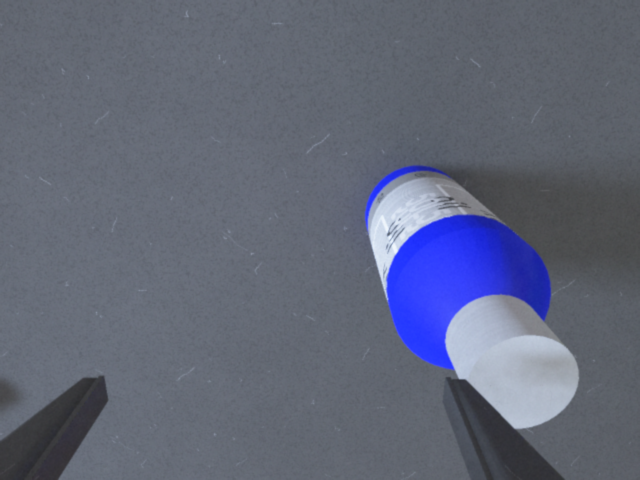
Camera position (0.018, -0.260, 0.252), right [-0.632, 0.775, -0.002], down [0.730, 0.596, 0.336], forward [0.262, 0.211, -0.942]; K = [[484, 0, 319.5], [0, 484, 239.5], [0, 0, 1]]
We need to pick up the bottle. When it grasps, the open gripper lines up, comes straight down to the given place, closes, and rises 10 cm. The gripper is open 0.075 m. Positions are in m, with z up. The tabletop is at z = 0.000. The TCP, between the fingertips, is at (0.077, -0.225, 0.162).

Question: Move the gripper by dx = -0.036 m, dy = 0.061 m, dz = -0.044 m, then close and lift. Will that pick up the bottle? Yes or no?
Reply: Yes

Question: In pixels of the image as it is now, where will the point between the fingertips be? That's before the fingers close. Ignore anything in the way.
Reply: (510, 329)

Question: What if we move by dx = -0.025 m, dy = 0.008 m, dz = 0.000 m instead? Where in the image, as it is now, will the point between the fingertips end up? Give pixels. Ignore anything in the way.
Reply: (377, 332)

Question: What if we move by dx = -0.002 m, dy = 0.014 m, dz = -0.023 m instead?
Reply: (327, 359)

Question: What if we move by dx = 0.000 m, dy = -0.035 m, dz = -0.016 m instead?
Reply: (165, 270)

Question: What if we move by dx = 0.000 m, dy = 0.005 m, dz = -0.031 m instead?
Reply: (298, 330)
